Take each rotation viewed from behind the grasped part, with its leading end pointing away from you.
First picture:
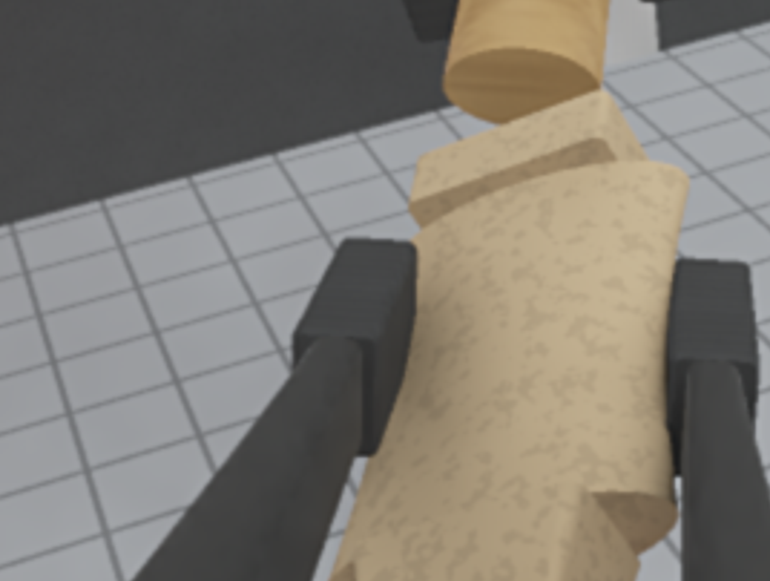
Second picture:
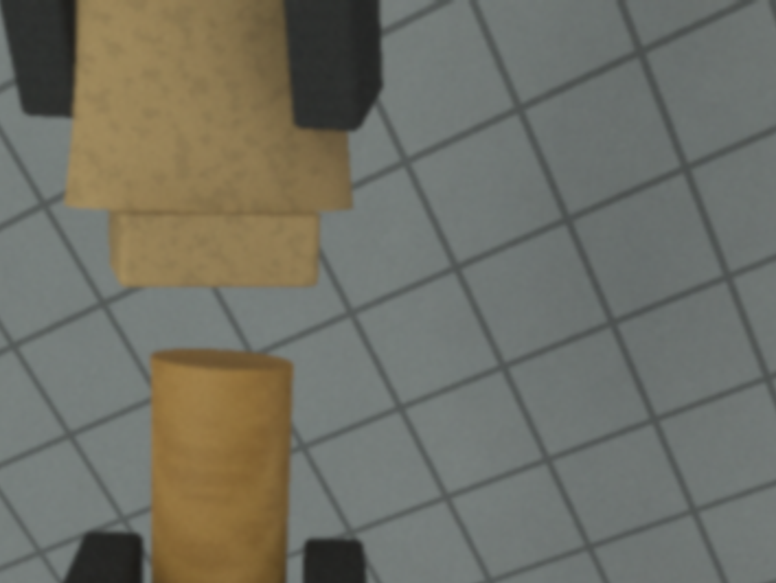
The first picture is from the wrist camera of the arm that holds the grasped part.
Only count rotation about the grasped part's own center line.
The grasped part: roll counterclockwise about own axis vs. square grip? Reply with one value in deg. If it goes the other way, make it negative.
28.2
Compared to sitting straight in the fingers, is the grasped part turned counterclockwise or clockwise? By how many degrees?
Counterclockwise, 28.2 deg
